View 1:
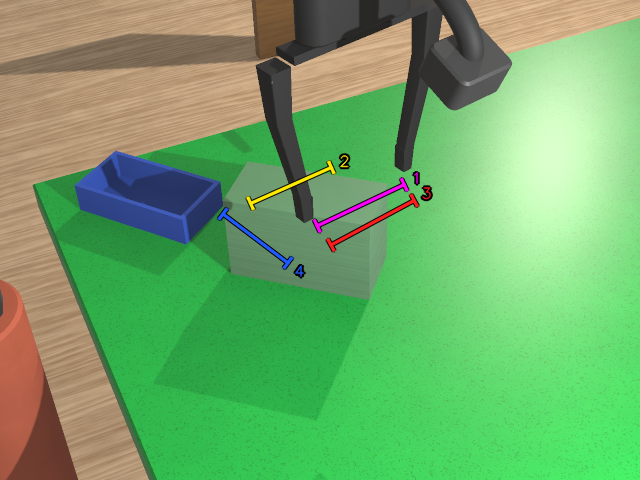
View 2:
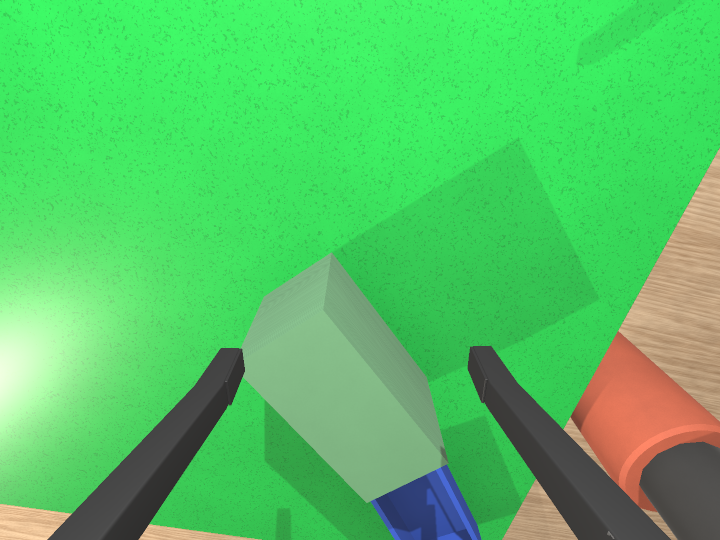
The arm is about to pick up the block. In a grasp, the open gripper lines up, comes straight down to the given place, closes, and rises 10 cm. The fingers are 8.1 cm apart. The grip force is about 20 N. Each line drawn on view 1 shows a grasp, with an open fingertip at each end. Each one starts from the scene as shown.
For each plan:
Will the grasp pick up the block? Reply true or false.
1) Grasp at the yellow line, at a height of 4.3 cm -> false
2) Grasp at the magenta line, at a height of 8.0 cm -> false
